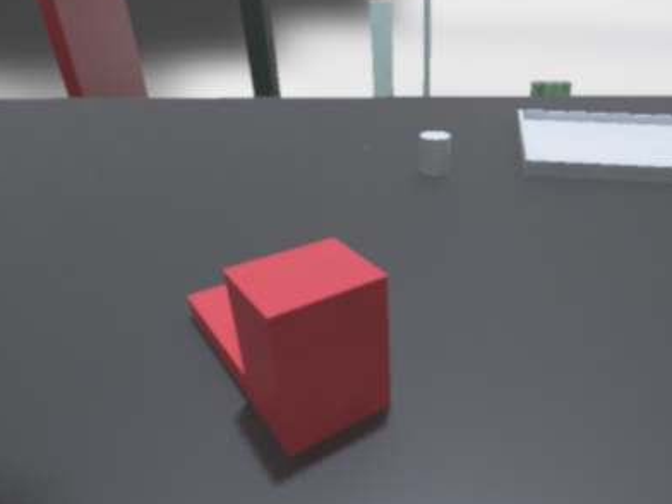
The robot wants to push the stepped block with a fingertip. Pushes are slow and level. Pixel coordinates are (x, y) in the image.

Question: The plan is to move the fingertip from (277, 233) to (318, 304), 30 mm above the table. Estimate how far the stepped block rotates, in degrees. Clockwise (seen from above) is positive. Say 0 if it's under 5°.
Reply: 13
